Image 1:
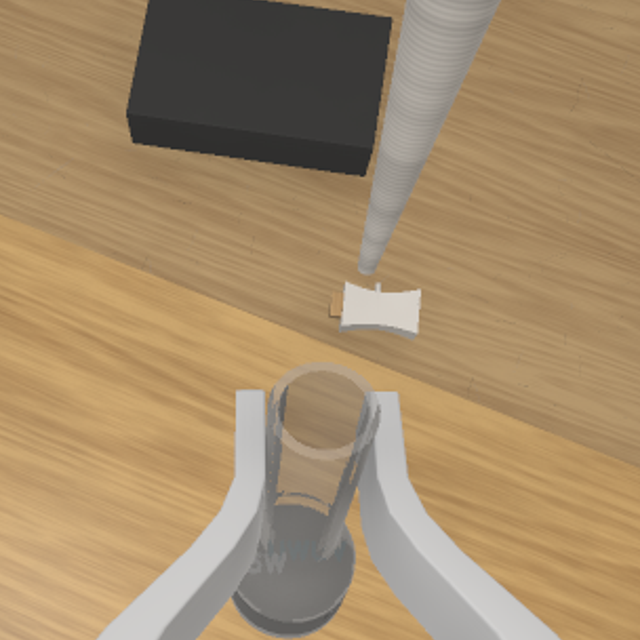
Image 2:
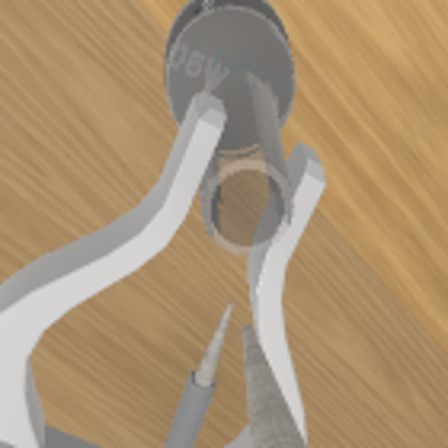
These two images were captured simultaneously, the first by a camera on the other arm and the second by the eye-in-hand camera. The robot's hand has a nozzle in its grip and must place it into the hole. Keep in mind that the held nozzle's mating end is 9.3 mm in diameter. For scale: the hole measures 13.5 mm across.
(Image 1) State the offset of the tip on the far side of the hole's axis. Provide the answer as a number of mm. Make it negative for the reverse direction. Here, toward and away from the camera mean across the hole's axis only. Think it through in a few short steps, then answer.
Image 1: tip at (366, 267), hole at (323, 409)
Image 2: tip at (247, 329), hole at (247, 208)
Let g be the gap along the axis, d the offset away from image 1's camera, and s the offset to the right in image 1
s ≈ 1.2 mm
In image 1 it looks 15.0 mm out along the axis: 0.51 g + 0.86 d - 0.01 s = 15.0
In image 2 it looks 17.5 mm out along the axis: 0.37 g - 0.62 d + 0.69 s = 17.5
Solving: g = 37.3 mm, d = -4.6 mm
Final answer: -4.6
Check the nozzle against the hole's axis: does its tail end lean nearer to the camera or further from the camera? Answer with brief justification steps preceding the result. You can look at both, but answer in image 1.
Tip at (366, 267)
20 mm back along its center line: (421, 94)
If it were straight, that would be at (406, 98)
The difference has a component of 7.2 px further from the camera
At about 8.77 px/mm, that's 7.2 / 8.77 = 0.8 mm
Its tail end leans asin(0.8 / 20) = 2° that way, so its tip points nearer to the camera
Final answer: Further
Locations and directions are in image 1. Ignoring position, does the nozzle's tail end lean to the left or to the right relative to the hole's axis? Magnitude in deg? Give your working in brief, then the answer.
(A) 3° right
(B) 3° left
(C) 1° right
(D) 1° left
Tip at (366, 267)
20 mm back along its center line: (421, 94)
If it were straight, that would be at (406, 98)
The difference has a component of 13.9 px to the right
At about 12.71 px/mm, that's 13.9 / 12.71 = 1.1 mm
Its tail end leans asin(1.1 / 20) = 3° that way, so its tip points to the left
Final answer: A
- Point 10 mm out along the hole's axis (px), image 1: (331, 372)
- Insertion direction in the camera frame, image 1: [0.01, 0.42, 0.91]
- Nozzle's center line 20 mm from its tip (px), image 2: (263, 392)
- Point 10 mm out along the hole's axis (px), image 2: (250, 231)
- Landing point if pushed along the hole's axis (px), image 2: (236, 233)
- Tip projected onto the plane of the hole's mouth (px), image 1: (325, 438)
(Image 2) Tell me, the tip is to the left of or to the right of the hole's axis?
Left
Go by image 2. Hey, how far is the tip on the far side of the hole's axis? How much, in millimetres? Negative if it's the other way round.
4.1
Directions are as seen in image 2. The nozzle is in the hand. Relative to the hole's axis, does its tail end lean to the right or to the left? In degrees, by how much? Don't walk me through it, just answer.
4° right
